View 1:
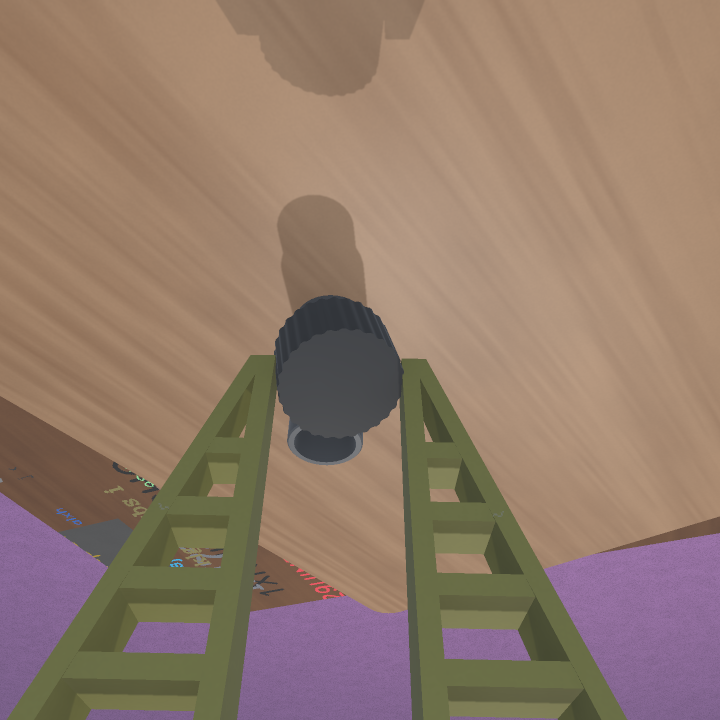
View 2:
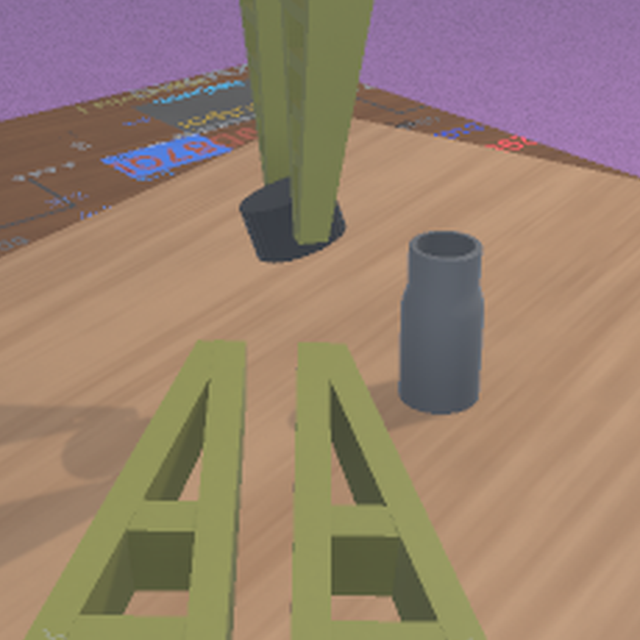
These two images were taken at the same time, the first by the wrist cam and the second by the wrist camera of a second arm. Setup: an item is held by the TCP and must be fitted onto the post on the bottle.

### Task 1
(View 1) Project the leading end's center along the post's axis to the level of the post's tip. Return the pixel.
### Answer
(333, 334)
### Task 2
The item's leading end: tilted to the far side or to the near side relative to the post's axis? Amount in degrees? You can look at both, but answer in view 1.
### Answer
17° to the far side
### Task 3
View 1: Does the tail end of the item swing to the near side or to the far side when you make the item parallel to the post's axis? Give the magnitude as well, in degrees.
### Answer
17° to the far side
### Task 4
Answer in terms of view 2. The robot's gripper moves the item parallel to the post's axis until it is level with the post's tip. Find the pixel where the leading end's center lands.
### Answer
(302, 259)
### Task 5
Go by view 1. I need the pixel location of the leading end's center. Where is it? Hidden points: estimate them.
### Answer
(332, 350)
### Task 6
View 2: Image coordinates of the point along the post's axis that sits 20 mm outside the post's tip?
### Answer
(448, 177)
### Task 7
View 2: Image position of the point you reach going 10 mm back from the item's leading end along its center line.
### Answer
(289, 208)
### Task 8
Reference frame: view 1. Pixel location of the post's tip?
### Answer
(325, 444)
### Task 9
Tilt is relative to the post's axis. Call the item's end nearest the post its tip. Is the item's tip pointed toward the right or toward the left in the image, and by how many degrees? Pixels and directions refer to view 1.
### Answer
Toward the left, 8°
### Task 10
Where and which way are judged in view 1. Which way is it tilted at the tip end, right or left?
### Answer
left
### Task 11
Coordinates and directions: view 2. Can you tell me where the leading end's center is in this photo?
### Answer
(301, 241)
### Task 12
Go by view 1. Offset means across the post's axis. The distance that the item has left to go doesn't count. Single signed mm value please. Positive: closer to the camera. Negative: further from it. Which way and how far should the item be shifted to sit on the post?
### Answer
-41.0
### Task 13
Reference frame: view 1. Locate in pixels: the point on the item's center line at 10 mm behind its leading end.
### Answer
(338, 373)
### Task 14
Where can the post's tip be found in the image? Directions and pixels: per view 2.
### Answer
(445, 244)
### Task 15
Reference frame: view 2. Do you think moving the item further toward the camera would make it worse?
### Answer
Yes
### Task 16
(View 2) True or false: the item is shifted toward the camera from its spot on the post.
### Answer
True
